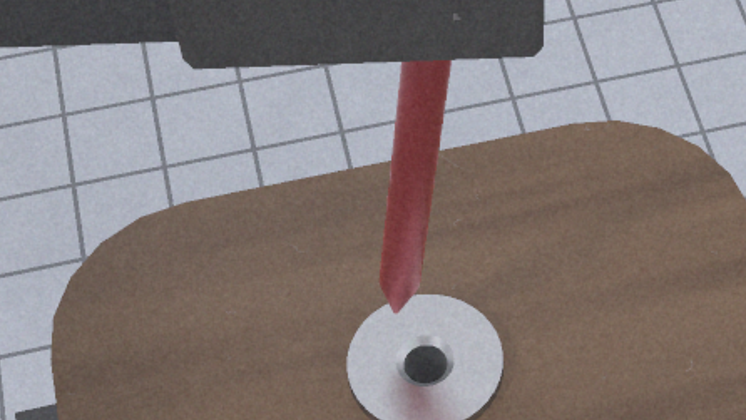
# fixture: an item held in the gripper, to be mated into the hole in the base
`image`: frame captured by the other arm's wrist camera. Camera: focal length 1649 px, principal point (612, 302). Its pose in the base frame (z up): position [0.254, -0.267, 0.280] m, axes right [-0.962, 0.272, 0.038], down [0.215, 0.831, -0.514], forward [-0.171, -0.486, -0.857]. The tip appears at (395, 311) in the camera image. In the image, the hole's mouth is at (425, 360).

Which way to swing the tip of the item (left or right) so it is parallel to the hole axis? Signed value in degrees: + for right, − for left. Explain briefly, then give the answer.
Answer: Tip at (395, 311)
20 mm back along its center line: (414, 157)
If it were straight, that would be at (372, 155)
The difference has a component of 41.1 px right
At about 15.41 px/mm, that's 41.1 / 15.41 = 2.7 mm
Its top leans asin(2.7 / 20) = 8° that way, so its tip points left
Final answer: 8

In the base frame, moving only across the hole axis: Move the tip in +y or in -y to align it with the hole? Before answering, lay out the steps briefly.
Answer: Move right ≈ 1.7 mm, along [-1.00, 0.10, 0.00]
Move away from the camera ≈ -2.2 mm, along [-0.10, -1.00, 0.00]
y: 1.7 × 0.1 + -2.2 × -1.0 = 2.4 mm
Final answer: +y

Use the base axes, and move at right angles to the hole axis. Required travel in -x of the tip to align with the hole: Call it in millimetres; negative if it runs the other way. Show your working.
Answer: Move right ≈ 1.7 mm, along [-1.00, 0.10, 0.00]
Move away from the camera ≈ -2.2 mm, along [-0.10, -1.00, 0.00]
x: 1.7 × -1.0 + -2.2 × -0.1 = -1.5 mm
Final answer: 1.5

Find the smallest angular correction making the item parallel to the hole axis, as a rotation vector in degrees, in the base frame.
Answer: [2, 7, 0]

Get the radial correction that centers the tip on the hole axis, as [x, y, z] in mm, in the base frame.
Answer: [-1.5, 2.4, 0.0]

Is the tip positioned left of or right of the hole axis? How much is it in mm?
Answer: Left, 1.7 mm

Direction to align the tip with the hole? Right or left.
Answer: Right

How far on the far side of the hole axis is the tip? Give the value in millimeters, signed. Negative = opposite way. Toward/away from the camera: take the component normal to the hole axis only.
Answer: 2.2

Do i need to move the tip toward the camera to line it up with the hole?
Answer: Yes
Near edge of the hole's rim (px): (427, 379)
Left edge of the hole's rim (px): (403, 363)
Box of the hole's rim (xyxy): [403, 341, 447, 379]
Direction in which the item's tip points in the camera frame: [-0.17, 0.51, 0.84]
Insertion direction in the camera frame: [-0.04, 0.51, 0.86]
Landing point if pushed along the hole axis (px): (399, 338)
